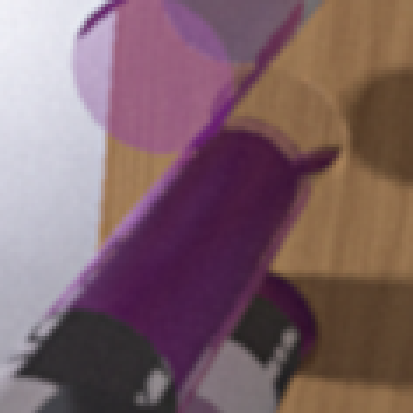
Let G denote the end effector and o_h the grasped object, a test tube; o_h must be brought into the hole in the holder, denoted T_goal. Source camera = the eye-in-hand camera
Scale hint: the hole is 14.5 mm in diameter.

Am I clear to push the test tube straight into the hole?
Yes. It's lined up and straight, so guide it straight in.

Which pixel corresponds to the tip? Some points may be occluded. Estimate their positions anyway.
(250, 171)

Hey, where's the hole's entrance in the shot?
(276, 133)

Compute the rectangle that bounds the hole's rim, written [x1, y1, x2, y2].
[215, 74, 341, 192]

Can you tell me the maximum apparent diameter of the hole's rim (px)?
133

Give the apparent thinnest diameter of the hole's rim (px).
111

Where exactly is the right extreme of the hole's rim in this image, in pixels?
(341, 148)

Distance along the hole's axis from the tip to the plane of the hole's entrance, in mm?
10.7 mm

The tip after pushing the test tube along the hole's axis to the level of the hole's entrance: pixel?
(276, 133)
